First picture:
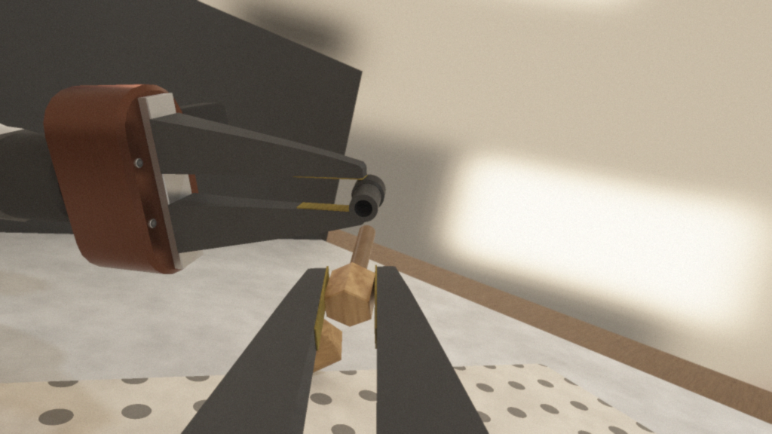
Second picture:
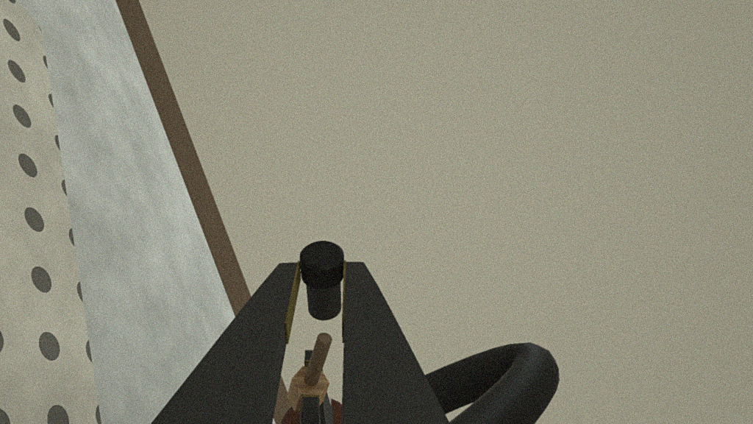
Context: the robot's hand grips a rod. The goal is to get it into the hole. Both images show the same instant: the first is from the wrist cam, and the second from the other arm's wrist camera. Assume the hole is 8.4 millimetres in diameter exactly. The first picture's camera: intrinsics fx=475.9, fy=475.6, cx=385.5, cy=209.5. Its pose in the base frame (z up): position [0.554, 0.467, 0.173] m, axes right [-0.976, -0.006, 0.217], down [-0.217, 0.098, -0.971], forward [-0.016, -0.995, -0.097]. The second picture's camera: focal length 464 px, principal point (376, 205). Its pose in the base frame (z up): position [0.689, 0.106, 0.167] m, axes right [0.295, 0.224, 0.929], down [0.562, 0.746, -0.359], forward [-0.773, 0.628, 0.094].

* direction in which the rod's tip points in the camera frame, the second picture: [0.28, -0.83, -0.48]
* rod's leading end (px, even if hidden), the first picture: (367, 231)
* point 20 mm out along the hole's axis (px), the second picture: (326, 340)
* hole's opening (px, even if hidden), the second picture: (324, 307)
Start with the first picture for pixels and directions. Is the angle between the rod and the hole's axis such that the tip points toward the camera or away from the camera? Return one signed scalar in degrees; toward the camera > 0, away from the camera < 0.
16
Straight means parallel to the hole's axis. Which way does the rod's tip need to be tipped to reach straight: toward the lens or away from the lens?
Away from the lens, by 16°.
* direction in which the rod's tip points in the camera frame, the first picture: [0.13, -0.58, 0.81]
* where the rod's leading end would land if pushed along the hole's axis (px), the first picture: (373, 210)
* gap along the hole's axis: 24 mm
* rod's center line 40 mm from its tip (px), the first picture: (349, 302)
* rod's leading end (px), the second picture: (325, 337)
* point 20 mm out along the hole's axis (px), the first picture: (357, 225)
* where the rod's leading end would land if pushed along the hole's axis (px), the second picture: (322, 299)
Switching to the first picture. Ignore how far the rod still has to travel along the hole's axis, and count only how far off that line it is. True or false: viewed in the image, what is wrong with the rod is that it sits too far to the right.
True
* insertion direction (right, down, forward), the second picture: [0.02, -0.82, -0.57]
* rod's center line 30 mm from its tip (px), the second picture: (310, 381)
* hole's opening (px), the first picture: (363, 208)
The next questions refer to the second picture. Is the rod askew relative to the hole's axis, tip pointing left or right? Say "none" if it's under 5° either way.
right
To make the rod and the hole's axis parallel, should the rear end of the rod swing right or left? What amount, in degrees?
right, 15°
